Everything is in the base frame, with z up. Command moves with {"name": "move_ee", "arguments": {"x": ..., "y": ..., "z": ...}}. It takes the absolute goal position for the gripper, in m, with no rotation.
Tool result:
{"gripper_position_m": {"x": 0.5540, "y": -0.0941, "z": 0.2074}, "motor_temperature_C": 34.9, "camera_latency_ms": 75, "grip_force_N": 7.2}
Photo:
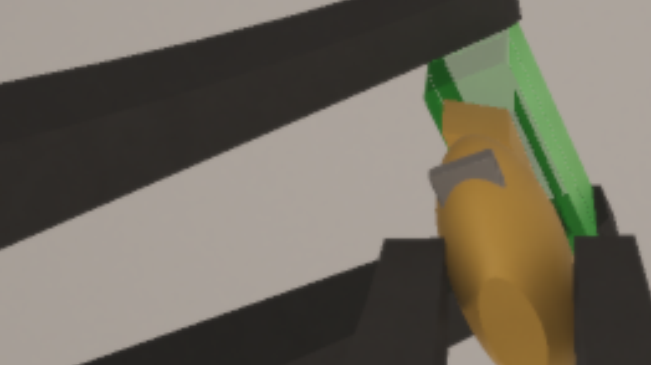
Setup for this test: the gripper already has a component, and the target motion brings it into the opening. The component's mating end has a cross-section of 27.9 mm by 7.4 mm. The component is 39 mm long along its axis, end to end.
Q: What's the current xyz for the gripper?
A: {"x": 0.5540, "y": -0.0941, "z": 0.2074}
